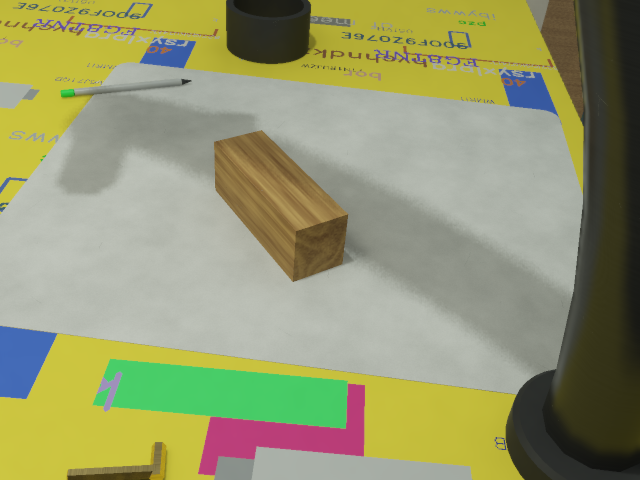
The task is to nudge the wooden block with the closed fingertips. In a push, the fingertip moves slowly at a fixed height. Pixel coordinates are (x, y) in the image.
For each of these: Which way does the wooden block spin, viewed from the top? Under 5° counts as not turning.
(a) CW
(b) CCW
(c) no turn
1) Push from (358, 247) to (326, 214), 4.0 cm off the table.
c
